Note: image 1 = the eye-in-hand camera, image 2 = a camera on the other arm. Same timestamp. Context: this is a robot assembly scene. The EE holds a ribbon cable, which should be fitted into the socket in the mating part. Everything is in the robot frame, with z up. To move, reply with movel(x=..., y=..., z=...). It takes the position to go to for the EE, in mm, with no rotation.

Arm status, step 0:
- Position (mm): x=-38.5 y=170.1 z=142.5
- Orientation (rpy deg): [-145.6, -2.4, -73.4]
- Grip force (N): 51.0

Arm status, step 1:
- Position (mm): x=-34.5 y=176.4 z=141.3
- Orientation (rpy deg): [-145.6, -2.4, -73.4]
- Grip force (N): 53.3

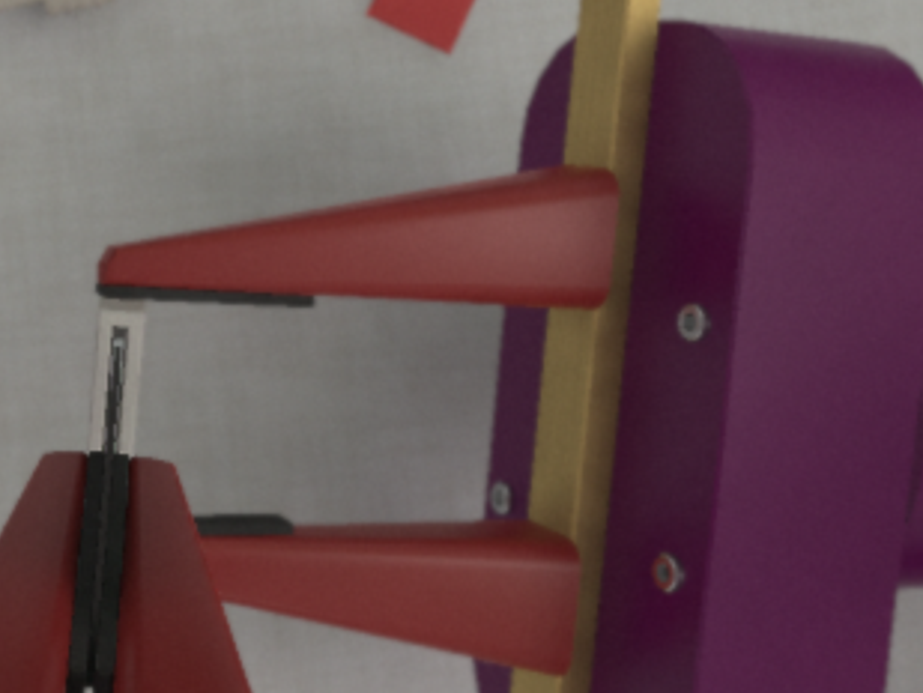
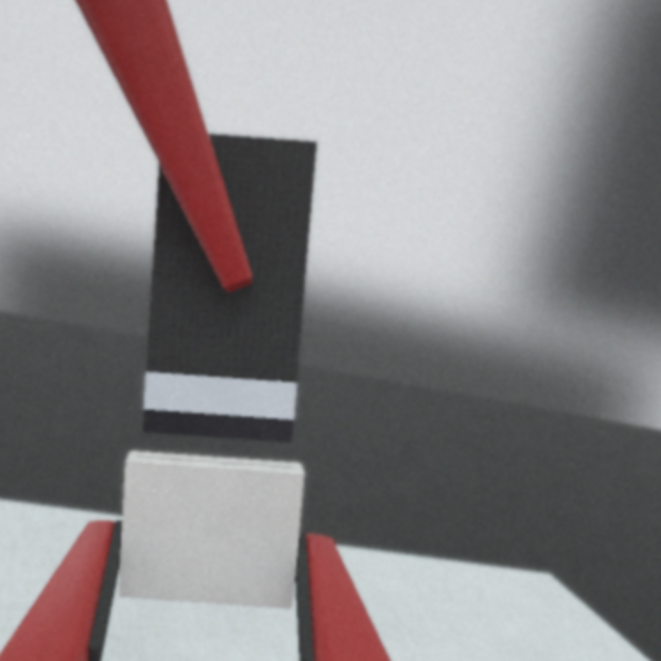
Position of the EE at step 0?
x=-38.5 y=170.1 z=142.5

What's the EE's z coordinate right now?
141.3

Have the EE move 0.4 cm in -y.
movel(x=-34.5, y=172.4, z=141.3)
